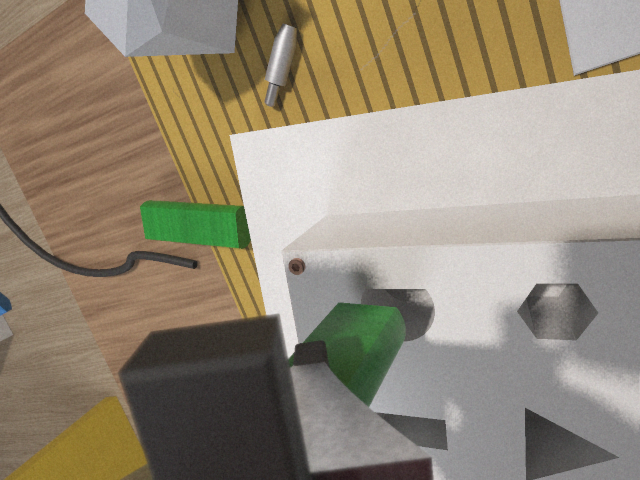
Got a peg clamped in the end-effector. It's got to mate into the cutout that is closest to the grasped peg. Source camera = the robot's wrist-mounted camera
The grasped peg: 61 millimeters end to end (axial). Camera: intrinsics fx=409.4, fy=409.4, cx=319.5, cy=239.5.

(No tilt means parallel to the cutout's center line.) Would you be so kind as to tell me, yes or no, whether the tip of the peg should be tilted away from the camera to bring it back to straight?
Yes
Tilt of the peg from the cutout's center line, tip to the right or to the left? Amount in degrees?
Right, 6.2°
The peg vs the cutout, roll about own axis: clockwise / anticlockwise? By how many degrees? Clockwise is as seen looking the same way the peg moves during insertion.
0.0°
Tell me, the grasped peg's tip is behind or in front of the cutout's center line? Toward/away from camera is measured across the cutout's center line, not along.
Behind
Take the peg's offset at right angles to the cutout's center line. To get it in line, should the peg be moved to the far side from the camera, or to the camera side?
To the camera side, 2.8 mm.
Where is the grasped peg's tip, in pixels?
[369, 323]
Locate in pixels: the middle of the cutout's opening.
[396, 308]
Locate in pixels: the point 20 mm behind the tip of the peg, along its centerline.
[342, 362]
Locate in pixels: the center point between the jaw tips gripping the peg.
[320, 404]
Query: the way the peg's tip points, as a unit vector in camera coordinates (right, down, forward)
[0.46, -0.35, 0.82]
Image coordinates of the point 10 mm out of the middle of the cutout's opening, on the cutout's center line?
[391, 324]
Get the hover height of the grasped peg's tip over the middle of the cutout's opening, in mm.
10.5 mm
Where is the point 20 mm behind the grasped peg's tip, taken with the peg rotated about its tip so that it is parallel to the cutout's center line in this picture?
[351, 360]
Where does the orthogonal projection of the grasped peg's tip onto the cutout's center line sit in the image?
[390, 324]
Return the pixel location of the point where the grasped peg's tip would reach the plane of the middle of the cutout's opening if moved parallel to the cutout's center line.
[376, 308]
